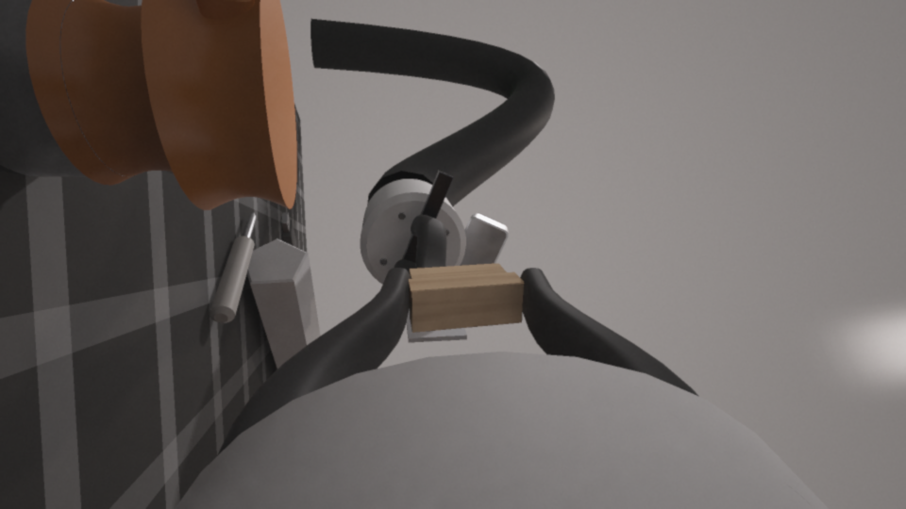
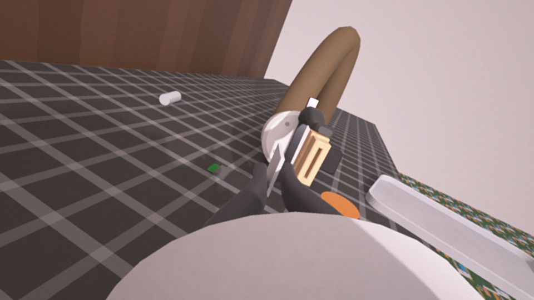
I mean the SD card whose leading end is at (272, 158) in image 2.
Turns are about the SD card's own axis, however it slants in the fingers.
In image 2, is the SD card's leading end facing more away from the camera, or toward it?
away
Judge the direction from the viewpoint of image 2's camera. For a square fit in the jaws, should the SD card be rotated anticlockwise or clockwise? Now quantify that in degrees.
21° anticlockwise
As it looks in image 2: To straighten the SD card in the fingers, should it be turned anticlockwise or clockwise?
anticlockwise
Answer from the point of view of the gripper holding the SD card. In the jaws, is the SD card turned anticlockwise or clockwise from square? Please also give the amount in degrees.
21° clockwise
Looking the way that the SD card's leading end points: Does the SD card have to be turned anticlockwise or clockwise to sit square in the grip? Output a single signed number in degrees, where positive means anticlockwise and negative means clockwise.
21
